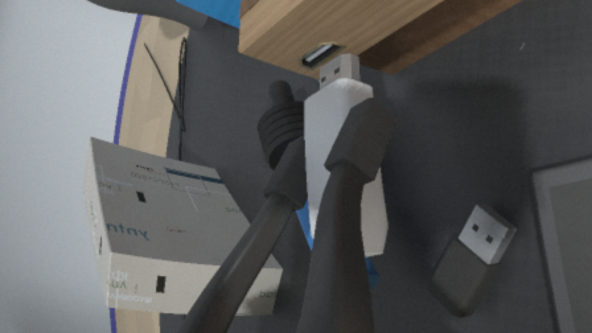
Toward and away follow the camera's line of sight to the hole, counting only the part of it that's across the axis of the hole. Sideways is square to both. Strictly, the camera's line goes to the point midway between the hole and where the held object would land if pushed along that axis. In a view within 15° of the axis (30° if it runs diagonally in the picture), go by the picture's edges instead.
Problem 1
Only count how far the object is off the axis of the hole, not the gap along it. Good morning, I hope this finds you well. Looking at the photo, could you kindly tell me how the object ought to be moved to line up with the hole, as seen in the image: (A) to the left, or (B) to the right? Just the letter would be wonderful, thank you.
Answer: A

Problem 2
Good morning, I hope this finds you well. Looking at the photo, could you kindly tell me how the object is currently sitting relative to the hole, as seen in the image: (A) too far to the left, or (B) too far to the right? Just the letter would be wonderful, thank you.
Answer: B

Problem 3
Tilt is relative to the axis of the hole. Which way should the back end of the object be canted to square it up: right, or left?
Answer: It should be canted right.

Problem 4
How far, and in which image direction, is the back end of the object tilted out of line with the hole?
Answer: 3° to the left

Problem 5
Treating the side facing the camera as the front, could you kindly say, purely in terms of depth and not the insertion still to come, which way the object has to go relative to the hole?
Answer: Toward the front

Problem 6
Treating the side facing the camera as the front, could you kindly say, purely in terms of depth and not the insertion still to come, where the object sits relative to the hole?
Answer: Behind it

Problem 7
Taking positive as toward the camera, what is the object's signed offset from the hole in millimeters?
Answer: -1 mm
